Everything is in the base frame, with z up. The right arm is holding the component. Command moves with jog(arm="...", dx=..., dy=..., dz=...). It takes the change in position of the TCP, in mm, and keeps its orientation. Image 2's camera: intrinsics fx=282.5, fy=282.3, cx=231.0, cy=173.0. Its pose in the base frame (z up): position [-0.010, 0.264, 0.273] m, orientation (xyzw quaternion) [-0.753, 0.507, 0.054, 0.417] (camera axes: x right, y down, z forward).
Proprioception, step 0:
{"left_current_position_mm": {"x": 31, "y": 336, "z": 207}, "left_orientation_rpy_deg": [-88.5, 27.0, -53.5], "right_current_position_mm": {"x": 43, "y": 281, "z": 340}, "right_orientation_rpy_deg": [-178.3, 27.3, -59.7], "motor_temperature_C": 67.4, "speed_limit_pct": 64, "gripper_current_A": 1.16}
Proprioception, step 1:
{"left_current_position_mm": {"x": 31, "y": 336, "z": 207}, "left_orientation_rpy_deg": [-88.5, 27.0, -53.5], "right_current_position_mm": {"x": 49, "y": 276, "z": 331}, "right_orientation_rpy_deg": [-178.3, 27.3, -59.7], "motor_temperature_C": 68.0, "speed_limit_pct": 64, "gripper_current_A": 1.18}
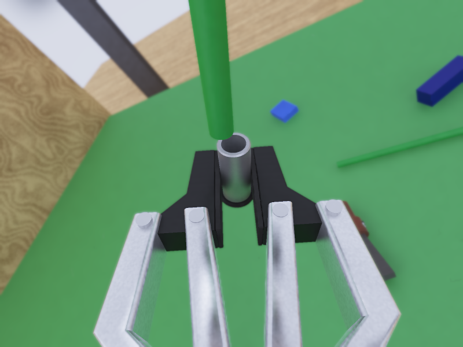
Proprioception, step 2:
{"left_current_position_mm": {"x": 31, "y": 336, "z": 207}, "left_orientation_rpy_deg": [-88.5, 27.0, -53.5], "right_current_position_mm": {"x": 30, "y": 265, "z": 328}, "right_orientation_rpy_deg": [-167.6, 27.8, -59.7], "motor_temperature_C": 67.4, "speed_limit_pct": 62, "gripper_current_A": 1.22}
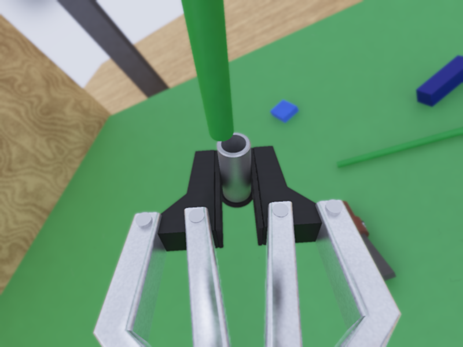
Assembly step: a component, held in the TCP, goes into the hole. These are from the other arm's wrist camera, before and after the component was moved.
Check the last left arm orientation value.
[-88.5, 27.0, -53.5]

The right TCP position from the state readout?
{"x": 30, "y": 265, "z": 328}
